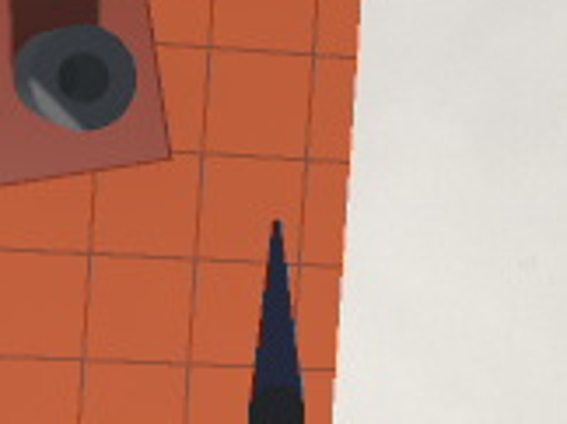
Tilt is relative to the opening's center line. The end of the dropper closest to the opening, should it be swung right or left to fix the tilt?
It should be swung left.
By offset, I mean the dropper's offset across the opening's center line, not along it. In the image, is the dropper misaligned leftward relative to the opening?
No
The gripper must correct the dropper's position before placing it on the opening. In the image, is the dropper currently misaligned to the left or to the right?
To the right
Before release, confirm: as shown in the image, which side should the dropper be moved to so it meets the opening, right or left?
Left
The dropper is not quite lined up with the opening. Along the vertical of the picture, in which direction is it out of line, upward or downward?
Downward
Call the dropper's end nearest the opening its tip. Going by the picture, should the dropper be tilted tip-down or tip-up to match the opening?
tip-down
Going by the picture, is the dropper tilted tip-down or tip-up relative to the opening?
tip-up
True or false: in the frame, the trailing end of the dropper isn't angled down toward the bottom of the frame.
False
